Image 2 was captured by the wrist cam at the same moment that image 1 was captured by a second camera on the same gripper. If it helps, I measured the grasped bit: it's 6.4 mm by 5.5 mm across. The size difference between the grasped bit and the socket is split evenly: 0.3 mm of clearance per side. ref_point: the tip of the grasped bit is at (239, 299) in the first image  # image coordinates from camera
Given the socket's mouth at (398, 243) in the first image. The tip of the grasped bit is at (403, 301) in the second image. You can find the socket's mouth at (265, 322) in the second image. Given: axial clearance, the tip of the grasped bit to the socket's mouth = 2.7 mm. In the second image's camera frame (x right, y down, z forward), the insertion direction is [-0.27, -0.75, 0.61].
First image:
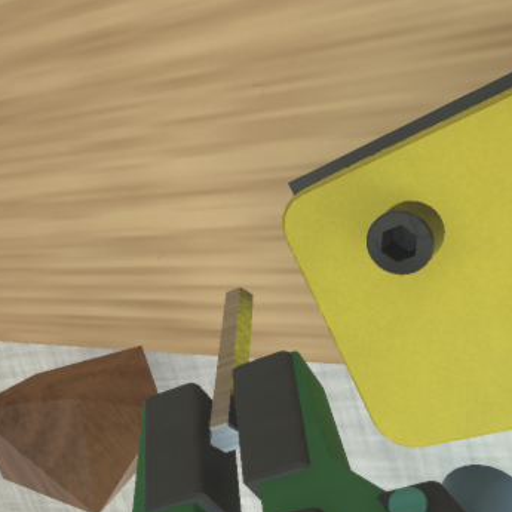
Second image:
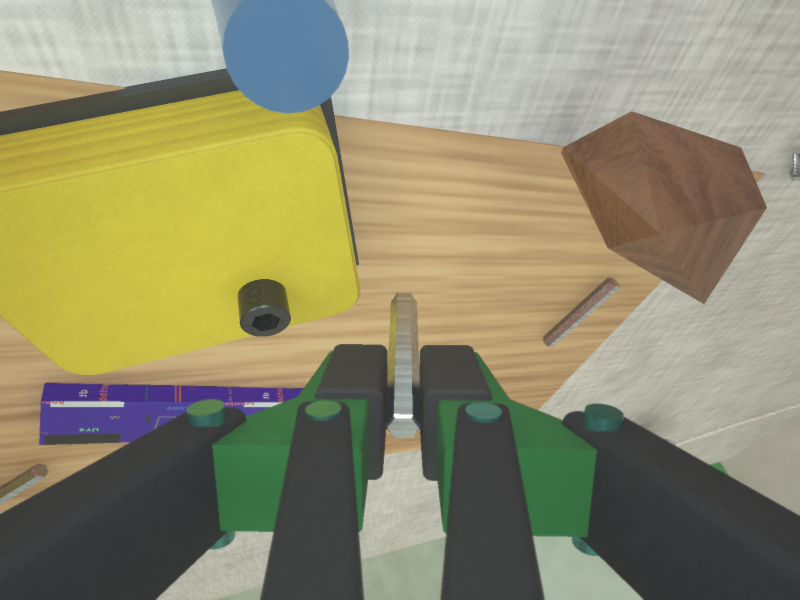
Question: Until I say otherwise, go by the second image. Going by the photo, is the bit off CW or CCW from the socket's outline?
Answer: It's off 6° CW.
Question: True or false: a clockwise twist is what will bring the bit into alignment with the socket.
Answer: False
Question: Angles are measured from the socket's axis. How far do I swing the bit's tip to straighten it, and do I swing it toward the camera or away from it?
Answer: 21°, toward the camera
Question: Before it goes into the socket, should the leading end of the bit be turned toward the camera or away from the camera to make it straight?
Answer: toward
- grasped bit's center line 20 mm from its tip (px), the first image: (233, 356)
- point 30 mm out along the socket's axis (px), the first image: (343, 295)
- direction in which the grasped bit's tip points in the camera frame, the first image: [0.15, -0.52, 0.84]
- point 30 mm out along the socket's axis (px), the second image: (281, 438)
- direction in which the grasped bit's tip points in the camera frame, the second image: [0.02, -0.51, 0.86]
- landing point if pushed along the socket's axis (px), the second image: (400, 292)
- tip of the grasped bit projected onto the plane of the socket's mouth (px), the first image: (245, 295)
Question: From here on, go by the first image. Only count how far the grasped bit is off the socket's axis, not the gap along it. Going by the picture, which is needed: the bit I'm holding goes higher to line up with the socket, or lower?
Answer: higher
